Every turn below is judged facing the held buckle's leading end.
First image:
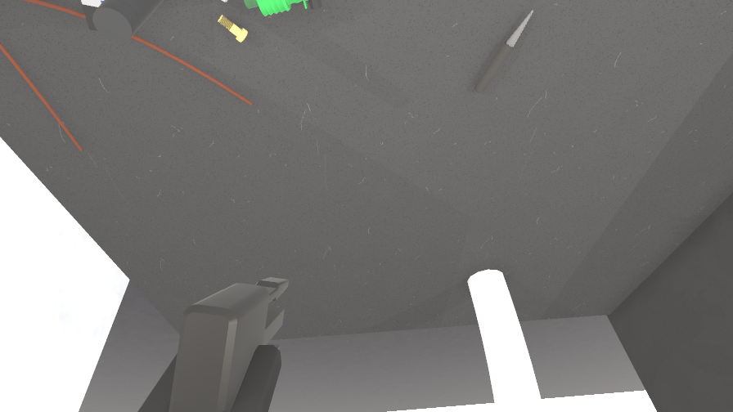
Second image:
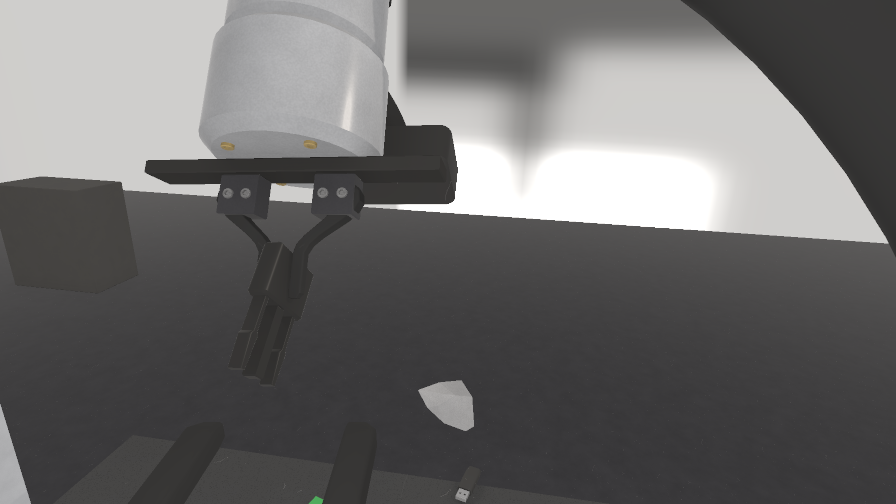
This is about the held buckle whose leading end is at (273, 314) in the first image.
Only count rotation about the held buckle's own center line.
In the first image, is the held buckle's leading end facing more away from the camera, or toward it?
Away
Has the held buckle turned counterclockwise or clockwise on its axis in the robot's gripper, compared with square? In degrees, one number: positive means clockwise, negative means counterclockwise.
-8
